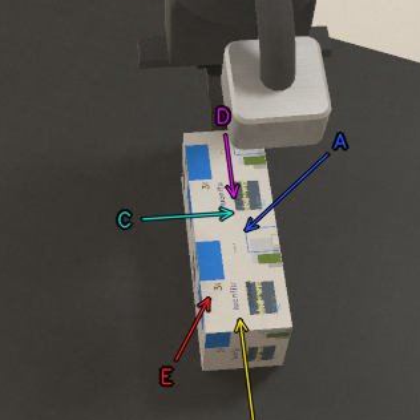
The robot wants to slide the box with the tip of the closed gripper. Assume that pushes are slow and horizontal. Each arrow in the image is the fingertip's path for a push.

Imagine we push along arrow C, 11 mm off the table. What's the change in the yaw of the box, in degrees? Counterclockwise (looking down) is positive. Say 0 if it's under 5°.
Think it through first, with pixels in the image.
The push goes from [142, 219] to [231, 213].
In the image, it goes mostly right.
The center of mass is at [232, 247]. Projected to the push's height, it's at [230, 257].
The push's line passes above the center of mass.
Pushing right, above the center of mass, turns it clockwise.
Answer: -29
